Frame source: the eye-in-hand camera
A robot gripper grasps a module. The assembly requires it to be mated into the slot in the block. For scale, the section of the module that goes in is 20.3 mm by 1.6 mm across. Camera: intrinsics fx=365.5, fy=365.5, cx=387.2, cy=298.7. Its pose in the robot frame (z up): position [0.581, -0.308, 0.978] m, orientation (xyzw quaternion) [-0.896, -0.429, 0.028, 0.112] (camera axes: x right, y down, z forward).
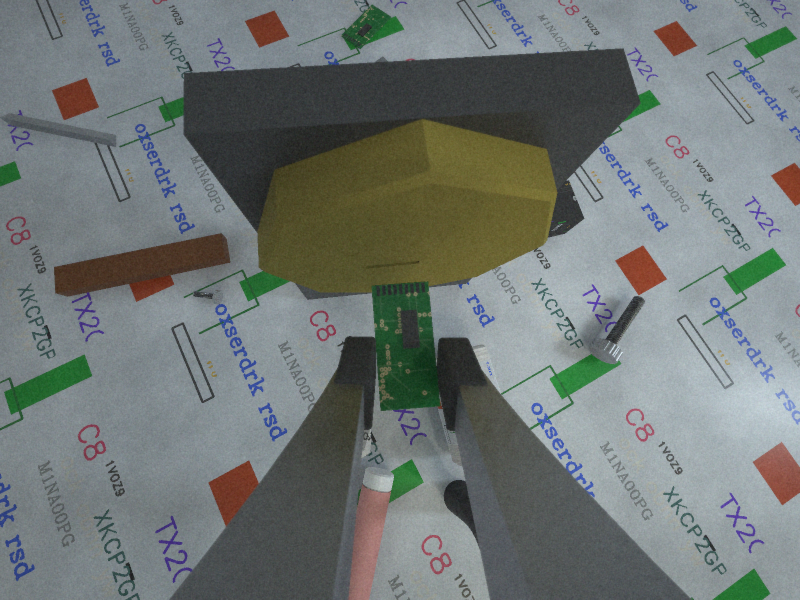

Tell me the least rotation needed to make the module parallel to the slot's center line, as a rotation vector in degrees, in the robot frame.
[-2, -3, 2]
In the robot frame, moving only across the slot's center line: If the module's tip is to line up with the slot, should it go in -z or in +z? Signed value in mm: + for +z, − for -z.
-16.6
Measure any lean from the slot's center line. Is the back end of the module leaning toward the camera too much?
No
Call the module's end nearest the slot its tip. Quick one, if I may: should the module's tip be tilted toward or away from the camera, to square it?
Away
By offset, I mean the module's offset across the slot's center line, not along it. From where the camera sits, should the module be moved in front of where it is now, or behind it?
behind
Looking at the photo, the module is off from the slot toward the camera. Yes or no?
Yes
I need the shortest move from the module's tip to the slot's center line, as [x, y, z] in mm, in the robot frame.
[-0.1, -0.1, -16.6]
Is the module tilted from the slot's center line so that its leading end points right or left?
Right
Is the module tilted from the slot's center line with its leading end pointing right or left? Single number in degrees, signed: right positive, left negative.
2
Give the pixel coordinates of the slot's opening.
(392,264)
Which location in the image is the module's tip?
(399,283)
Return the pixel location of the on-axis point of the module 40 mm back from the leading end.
(409,398)
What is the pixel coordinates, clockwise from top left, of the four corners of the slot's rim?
(365,266), (419,260), (418,263), (365,268)
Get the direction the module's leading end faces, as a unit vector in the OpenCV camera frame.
[-0.08, -0.98, 0.16]
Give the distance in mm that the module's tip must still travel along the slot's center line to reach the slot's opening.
12.7 mm
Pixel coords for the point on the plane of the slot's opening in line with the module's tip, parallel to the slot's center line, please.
(395,250)
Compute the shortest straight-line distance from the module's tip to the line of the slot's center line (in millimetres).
16.6 mm
